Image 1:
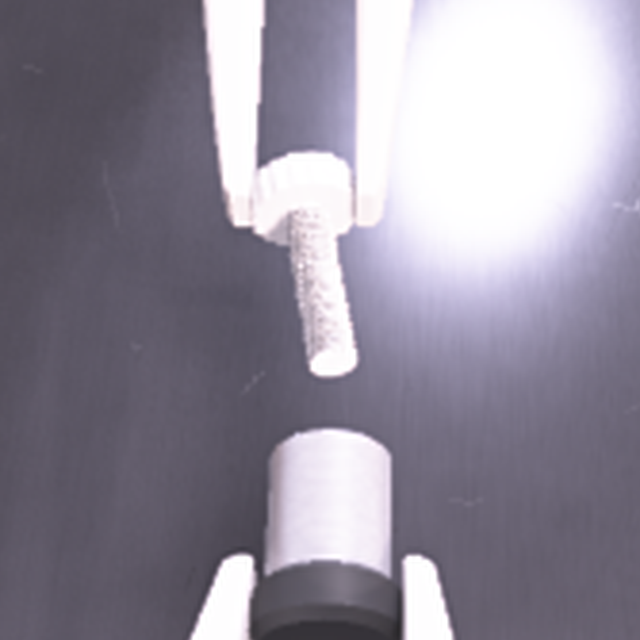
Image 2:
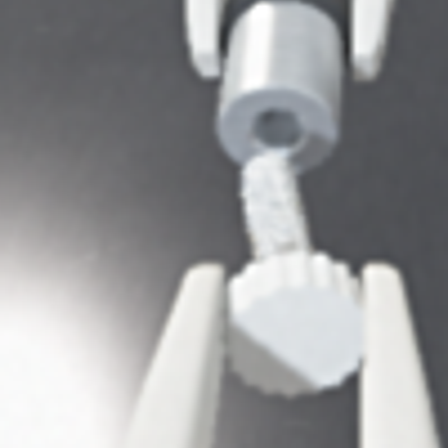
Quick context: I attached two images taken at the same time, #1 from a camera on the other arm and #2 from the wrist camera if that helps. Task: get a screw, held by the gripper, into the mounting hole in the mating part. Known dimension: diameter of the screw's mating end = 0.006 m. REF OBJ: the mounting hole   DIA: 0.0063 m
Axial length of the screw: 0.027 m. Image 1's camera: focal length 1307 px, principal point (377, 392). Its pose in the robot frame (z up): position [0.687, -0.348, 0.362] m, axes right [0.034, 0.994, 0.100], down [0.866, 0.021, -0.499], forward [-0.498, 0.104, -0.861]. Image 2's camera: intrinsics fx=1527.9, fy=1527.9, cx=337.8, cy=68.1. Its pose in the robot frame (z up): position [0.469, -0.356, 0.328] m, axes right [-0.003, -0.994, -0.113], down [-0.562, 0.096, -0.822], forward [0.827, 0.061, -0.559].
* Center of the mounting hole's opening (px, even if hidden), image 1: (331, 459)
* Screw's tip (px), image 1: (333, 364)
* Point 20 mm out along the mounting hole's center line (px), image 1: (334, 325)
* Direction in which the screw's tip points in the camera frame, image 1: [0.17, 0.87, -0.46]
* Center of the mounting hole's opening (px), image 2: (277, 132)
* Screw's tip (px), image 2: (268, 175)
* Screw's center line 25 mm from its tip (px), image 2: (294, 324)
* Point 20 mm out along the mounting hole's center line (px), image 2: (265, 249)
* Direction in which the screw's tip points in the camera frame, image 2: [-0.14, -0.53, 0.84]
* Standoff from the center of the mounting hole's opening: 12 mm
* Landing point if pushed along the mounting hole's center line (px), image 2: (275, 110)
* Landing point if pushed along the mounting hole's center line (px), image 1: (331, 445)

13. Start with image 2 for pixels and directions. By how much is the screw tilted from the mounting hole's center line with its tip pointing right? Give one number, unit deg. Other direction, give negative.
-9

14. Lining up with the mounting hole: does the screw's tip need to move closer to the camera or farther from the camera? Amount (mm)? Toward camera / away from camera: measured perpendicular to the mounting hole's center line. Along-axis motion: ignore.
Farther, 3 mm

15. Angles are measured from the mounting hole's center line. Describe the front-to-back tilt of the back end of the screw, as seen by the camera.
Leaning toward the camera

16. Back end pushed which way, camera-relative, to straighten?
Away from the camera.

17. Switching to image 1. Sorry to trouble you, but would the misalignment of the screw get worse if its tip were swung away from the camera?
Yes

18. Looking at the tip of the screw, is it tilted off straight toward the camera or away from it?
Away
